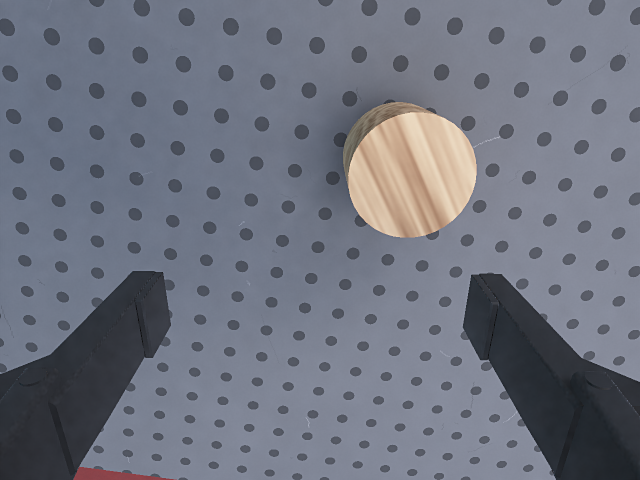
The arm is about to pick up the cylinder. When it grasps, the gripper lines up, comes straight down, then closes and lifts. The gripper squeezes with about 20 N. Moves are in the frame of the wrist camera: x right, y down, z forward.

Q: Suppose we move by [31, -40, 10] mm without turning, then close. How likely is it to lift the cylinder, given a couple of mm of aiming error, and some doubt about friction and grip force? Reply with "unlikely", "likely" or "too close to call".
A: too close to call

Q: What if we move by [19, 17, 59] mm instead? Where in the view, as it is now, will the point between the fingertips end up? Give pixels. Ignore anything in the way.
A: [360, 320]

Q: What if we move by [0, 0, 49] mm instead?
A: [318, 283]
